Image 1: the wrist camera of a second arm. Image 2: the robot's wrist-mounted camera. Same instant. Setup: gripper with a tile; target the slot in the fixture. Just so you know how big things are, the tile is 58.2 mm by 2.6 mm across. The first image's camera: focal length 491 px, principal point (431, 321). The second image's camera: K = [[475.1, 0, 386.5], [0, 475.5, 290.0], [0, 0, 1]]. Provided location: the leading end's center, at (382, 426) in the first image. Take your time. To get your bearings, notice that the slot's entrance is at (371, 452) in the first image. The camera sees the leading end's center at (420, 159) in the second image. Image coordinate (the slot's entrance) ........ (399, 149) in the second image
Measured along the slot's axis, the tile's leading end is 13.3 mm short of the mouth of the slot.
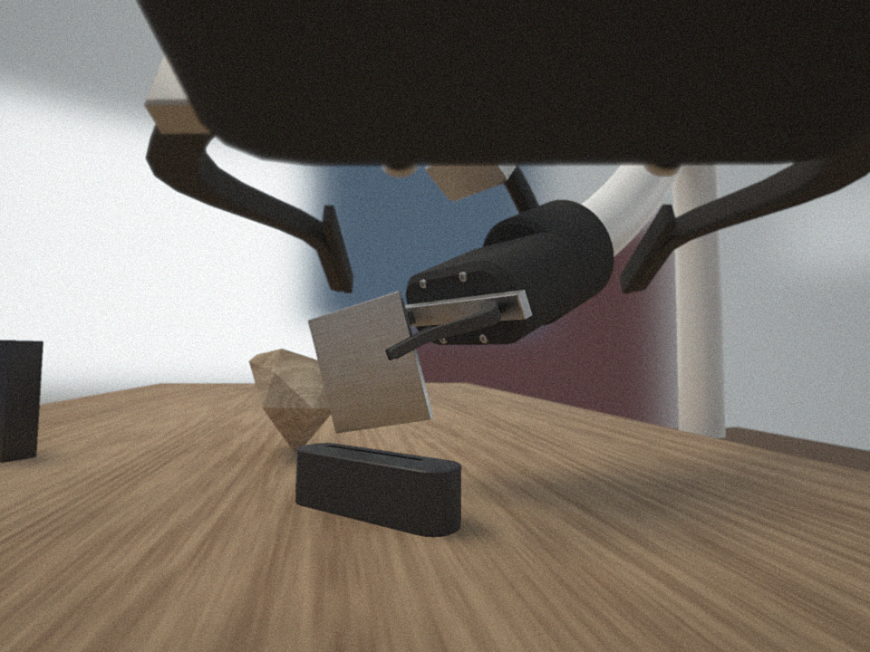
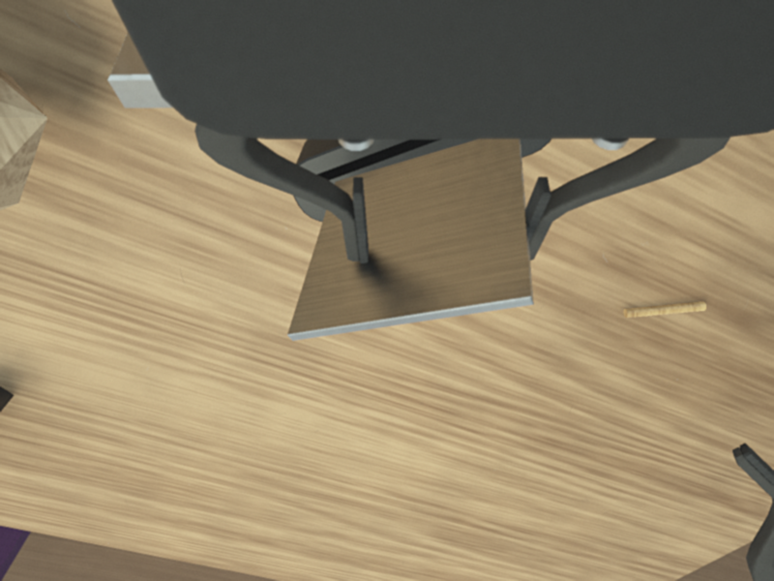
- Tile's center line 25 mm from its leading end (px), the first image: (369, 376)
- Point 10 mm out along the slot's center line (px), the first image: (372, 431)
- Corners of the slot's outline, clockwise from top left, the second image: (315, 174), (487, 110), (490, 121), (320, 183)
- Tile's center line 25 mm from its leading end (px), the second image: (413, 215)
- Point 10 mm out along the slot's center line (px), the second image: (399, 161)
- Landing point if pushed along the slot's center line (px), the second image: (419, 143)
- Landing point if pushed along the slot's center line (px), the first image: (381, 454)
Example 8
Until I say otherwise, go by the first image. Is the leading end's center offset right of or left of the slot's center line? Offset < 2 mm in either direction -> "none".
Right
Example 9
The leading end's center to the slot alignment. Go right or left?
Left
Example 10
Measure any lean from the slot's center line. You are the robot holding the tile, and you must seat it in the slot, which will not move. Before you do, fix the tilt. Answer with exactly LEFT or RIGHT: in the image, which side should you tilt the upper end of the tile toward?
RIGHT
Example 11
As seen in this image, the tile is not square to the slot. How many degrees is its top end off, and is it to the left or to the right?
15 degrees, to the left
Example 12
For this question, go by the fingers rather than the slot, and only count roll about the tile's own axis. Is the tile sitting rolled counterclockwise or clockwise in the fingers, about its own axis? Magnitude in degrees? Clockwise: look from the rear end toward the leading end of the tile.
24 degrees counterclockwise
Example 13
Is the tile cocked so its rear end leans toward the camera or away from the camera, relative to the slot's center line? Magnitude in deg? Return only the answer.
1 degree toward
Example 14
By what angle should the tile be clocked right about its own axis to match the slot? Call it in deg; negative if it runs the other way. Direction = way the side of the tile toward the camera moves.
-2
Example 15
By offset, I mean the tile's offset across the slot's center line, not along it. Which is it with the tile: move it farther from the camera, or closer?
Move it farther from the camera, 4.5 mm.
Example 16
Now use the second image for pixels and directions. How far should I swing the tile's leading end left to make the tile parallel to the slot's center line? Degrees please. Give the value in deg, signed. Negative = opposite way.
+8
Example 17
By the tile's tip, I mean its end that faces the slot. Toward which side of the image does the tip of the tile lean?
Right
